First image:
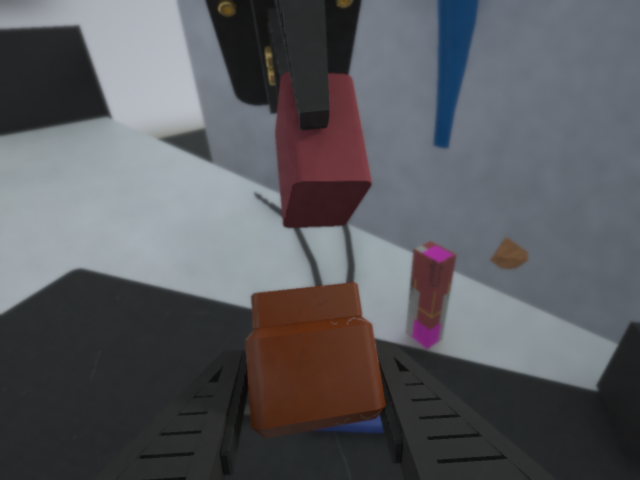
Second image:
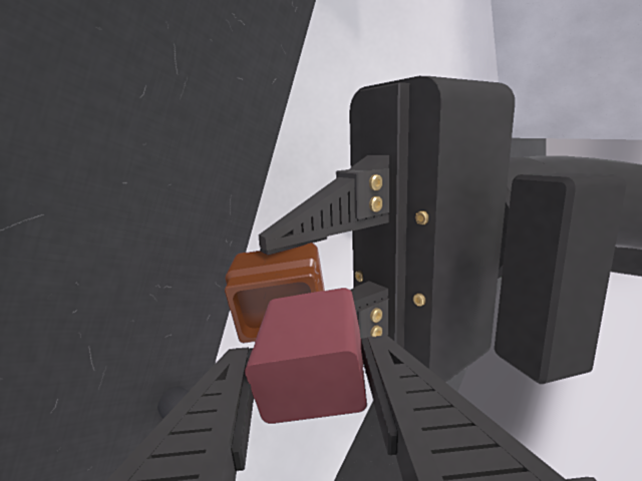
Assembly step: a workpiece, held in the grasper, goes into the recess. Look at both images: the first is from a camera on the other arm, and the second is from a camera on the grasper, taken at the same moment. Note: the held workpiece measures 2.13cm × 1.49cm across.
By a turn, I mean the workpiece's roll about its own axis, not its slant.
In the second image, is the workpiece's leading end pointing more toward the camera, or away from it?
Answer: away
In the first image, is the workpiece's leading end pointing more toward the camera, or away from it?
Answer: toward
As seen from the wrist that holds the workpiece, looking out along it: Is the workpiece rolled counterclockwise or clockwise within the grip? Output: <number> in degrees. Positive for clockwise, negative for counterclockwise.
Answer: -9
